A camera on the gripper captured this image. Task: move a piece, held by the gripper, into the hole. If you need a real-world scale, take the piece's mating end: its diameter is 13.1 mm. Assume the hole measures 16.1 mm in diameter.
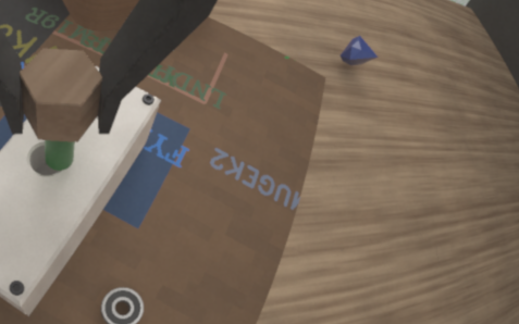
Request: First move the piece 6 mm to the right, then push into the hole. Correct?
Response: No. That move goes the wrong way. Tilt the piece's top 2° toward the viewer, pivoting on its tip. Move the piece 6 mm to the left. Then push it straight in.
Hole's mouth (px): (46, 158)
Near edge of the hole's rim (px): (47, 174)
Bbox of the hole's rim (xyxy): [29, 143, 64, 174]
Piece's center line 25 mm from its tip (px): (59, 127)
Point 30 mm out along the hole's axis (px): (44, 123)
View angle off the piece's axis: 30°
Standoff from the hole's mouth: 0 mm
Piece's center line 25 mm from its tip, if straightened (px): (59, 129)
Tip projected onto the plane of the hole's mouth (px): (59, 158)
